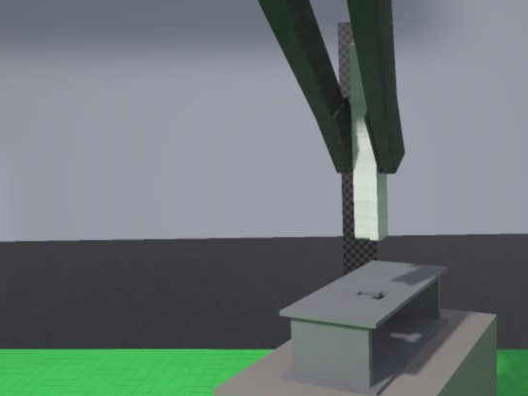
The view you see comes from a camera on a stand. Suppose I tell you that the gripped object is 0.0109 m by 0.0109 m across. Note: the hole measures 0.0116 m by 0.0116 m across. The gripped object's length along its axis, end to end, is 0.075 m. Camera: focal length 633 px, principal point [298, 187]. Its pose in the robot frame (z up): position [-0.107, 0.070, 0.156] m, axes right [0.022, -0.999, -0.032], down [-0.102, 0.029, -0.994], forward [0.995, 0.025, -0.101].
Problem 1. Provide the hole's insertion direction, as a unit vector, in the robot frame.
[0.00, 0.00, -1.00]

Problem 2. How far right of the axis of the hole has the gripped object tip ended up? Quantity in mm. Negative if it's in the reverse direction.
-0.3

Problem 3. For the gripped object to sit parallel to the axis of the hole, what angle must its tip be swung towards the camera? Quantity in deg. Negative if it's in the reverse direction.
0

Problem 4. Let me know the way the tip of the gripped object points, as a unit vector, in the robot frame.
[0.00, -0.01, -1.00]

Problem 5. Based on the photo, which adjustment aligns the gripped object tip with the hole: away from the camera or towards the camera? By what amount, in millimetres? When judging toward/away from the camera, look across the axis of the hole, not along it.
Away, 0.3 mm

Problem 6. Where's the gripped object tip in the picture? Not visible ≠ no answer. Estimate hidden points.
[370, 238]

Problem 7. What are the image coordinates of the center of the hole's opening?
[372, 294]

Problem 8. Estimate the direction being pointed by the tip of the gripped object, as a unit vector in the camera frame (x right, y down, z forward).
[0.04, 0.99, 0.10]

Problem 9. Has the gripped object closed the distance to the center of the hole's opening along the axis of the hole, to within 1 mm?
No

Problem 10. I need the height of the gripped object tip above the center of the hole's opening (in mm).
22.2 mm

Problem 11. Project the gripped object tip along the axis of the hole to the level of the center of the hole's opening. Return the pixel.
[371, 294]

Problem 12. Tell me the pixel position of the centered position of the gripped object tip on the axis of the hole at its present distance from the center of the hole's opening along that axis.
[370, 238]
